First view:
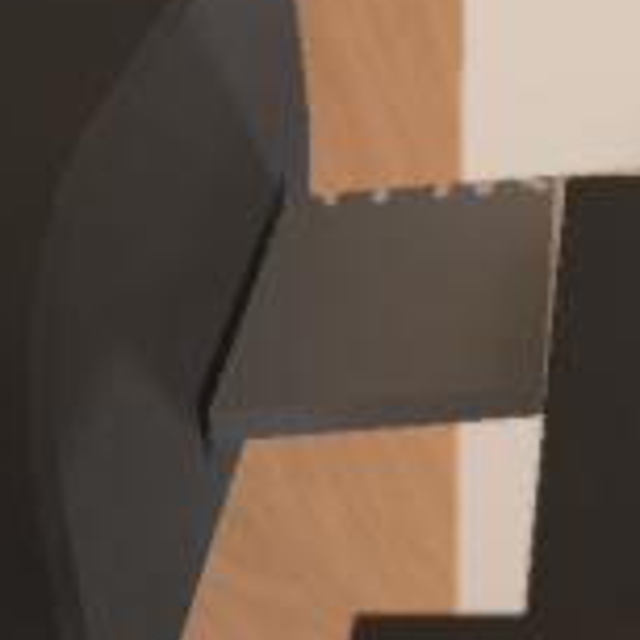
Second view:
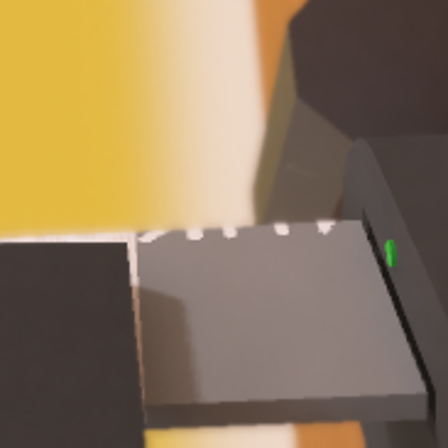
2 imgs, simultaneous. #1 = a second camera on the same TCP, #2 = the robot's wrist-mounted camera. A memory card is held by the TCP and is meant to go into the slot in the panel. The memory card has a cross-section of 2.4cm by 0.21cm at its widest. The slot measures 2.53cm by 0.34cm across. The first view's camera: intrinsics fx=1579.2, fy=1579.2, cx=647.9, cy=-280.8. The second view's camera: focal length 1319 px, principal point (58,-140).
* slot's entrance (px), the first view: (249,300)
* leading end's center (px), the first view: (251,306)
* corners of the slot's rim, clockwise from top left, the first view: (283,178), (288,219), (206,453), (198,403)
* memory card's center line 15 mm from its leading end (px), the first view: (478,288)
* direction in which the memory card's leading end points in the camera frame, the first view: [-1.00, 0.08, -0.01]
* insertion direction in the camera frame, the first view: [-1.00, 0.07, -0.01]
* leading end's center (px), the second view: (392,308)
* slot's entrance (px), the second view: (394,310)
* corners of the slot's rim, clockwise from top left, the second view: (362,210), (433,392), (433,435), (363,246)
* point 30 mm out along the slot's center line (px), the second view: (15,325)
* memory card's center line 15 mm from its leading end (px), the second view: (201,317)
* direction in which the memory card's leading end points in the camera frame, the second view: [1.00, -0.06, -0.04]
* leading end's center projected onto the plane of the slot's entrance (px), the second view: (394,308)
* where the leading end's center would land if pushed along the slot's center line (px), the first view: (249,306)
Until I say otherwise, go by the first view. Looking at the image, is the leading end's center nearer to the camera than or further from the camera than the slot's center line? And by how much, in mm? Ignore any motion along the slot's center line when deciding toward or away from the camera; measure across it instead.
0.0 mm
